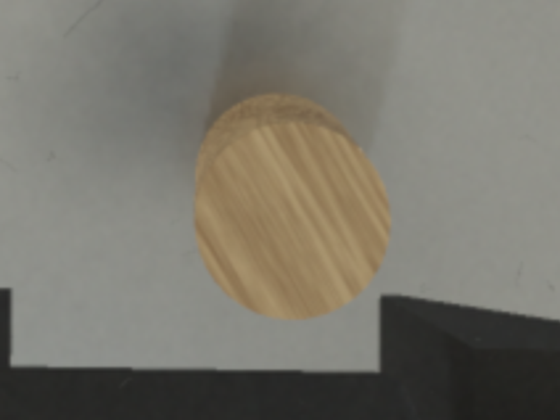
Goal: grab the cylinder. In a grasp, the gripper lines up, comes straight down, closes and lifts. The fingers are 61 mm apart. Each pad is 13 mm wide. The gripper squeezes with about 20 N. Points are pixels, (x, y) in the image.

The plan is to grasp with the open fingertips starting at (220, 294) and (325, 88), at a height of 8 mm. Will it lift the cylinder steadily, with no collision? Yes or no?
Yes
